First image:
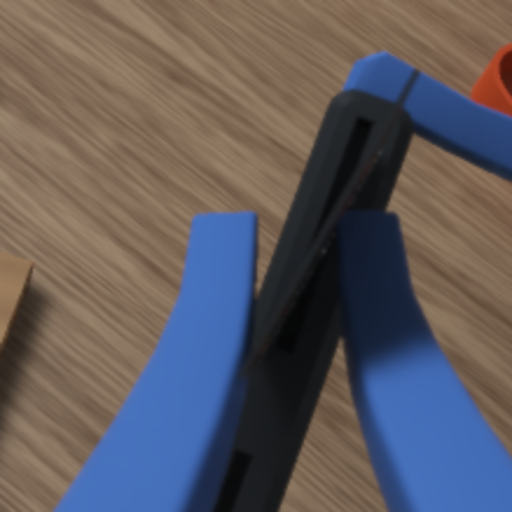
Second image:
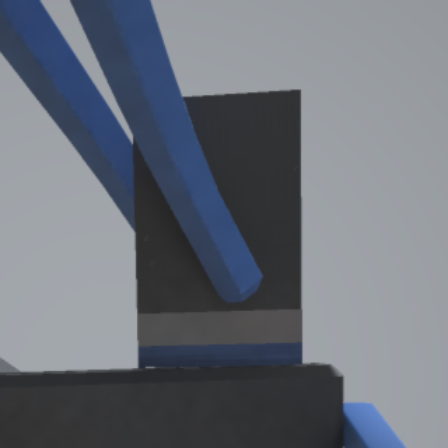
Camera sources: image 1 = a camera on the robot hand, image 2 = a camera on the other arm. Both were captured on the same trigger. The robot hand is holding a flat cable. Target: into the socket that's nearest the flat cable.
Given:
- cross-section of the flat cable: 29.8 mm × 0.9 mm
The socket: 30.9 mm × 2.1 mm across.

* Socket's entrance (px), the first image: (325, 233)
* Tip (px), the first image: (319, 252)
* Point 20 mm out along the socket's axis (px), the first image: (329, 220)
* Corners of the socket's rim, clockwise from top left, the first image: (358, 118), (373, 123), (290, 352), (275, 346)
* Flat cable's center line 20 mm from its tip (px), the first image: (322, 242)
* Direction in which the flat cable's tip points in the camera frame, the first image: [-0.01, 0.14, 0.99]
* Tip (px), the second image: (219, 366)
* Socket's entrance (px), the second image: (232, 366)
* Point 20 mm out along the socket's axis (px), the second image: (231, 256)
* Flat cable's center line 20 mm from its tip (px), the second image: (217, 256)
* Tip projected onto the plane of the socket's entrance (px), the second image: (219, 366)
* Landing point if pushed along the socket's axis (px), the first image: (319, 252)

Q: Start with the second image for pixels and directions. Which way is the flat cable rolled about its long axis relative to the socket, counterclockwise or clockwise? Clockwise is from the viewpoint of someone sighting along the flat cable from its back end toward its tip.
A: Clockwise

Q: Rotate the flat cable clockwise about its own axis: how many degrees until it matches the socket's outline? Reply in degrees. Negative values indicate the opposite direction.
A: -10

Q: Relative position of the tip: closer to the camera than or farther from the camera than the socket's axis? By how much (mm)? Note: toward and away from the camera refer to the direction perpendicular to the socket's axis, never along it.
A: 0.7 mm closer

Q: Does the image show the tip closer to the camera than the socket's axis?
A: Yes

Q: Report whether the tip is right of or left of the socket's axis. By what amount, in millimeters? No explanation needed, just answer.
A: 2.5 mm left

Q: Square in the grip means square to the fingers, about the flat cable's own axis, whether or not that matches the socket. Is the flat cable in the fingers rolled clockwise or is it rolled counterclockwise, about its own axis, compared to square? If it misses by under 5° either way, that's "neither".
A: Clockwise
